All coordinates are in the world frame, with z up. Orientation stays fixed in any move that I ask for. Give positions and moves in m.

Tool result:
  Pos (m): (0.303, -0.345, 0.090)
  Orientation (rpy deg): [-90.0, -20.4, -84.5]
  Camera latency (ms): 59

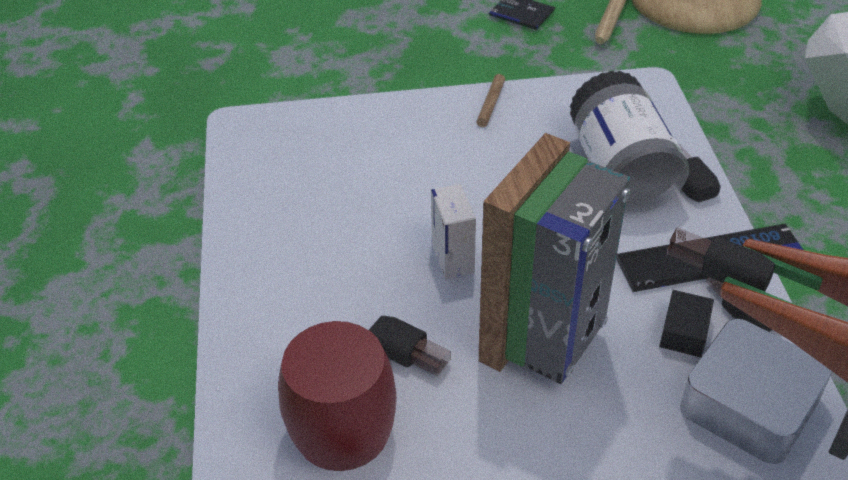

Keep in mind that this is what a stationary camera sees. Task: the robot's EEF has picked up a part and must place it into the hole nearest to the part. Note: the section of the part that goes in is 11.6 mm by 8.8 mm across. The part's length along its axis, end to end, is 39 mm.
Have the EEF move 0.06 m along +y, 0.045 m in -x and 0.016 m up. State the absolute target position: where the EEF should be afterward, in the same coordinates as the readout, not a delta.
(0.258, -0.285, 0.106)
